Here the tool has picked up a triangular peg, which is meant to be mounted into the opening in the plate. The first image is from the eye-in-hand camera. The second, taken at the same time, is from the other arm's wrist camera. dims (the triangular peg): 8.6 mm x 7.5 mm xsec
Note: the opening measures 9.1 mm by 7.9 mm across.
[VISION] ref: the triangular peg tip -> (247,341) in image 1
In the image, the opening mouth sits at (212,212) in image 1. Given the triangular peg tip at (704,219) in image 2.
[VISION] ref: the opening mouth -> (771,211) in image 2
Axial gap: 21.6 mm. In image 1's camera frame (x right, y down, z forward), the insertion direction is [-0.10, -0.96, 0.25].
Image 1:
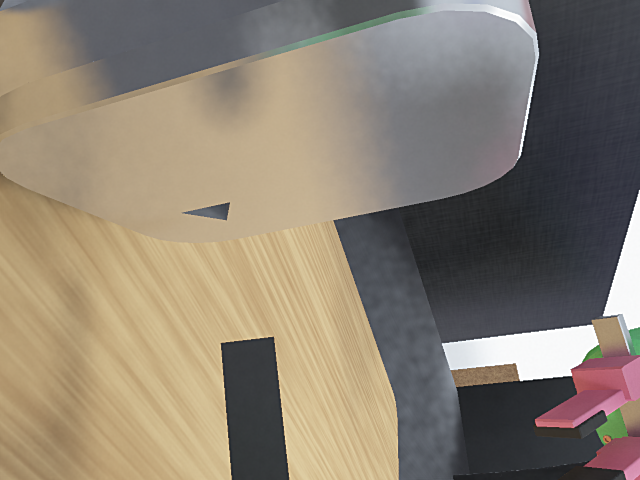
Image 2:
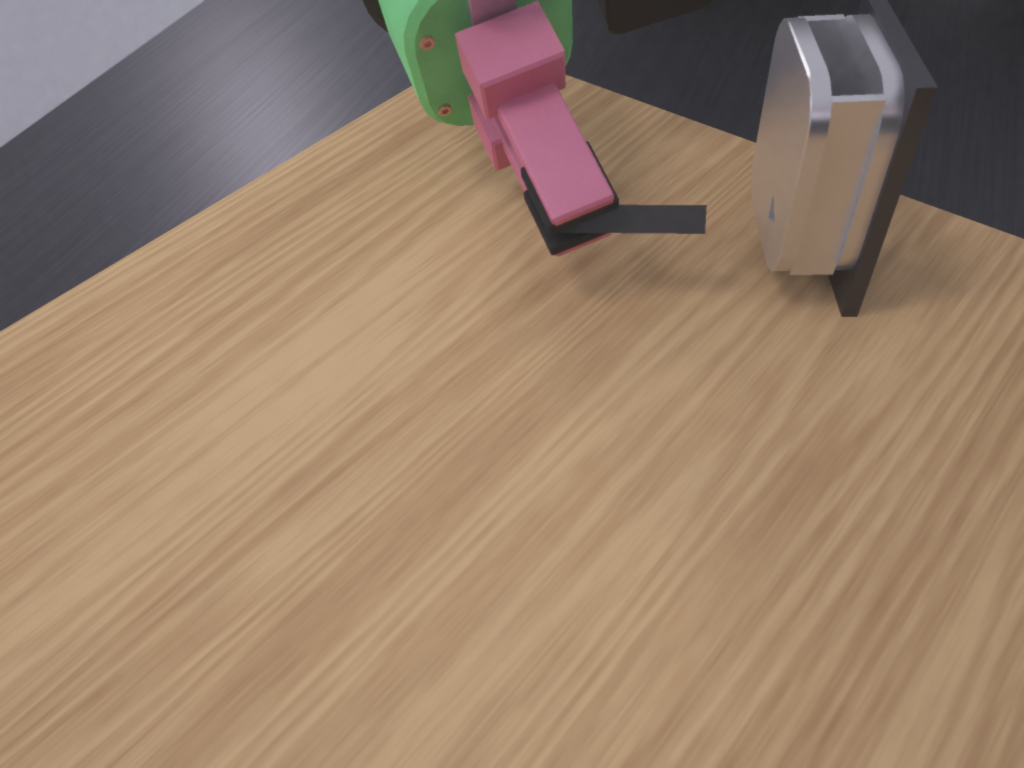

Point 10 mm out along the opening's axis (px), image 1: (216,269)
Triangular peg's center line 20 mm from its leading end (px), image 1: (260,469)
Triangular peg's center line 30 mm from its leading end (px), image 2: (607,218)
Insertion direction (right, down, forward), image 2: [1.00, -0.01, -0.08]
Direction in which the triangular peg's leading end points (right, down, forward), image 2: [1.00, 0.02, -0.07]
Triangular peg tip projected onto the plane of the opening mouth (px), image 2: (776,217)
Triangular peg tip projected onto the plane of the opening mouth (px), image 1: (238,218)

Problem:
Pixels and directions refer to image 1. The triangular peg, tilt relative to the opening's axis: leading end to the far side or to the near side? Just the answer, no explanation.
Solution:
Far side

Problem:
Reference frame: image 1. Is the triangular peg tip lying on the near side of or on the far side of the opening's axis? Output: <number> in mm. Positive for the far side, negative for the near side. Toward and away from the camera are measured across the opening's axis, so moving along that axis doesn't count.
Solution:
+4

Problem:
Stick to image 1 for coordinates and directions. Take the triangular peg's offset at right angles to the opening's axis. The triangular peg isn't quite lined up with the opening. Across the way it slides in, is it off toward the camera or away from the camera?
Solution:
away

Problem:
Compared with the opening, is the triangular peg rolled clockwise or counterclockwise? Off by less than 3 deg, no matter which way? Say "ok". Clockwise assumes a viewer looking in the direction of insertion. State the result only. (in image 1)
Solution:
Clockwise

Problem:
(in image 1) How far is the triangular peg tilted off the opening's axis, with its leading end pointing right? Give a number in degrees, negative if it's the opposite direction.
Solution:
-1.1
